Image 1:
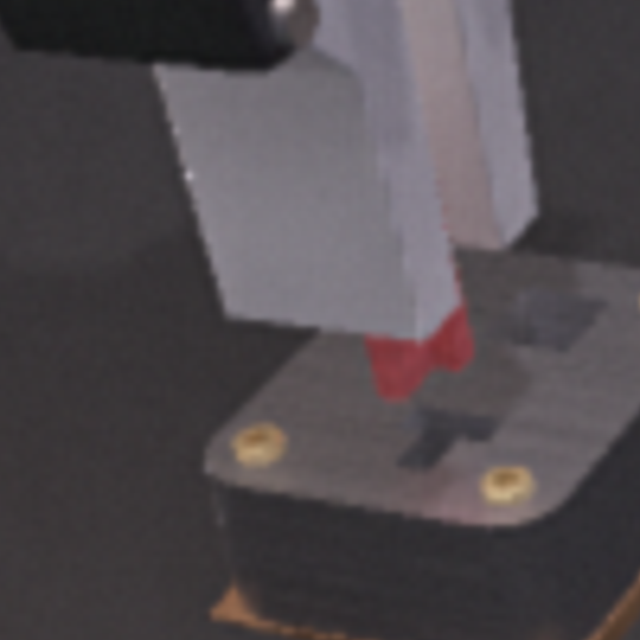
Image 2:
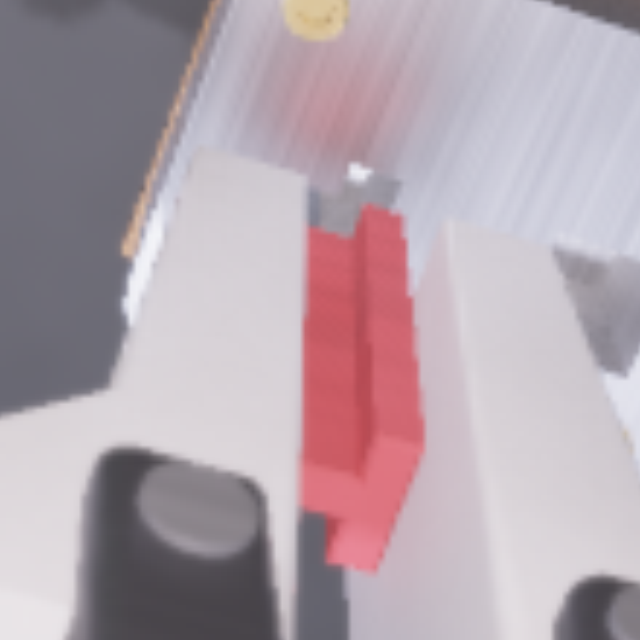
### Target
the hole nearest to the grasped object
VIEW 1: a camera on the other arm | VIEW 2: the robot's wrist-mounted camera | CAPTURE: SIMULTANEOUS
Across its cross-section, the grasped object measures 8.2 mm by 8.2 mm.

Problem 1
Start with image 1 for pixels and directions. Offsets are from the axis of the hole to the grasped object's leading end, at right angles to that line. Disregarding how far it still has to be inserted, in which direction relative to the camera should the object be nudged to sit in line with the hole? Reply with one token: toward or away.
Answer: toward
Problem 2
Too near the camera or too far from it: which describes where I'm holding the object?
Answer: Too far from it.
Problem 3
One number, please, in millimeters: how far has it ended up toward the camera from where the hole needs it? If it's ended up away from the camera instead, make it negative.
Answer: -1 mm
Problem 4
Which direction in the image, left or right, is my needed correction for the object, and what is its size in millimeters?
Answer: Right, 1 mm
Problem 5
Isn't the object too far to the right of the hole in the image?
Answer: No
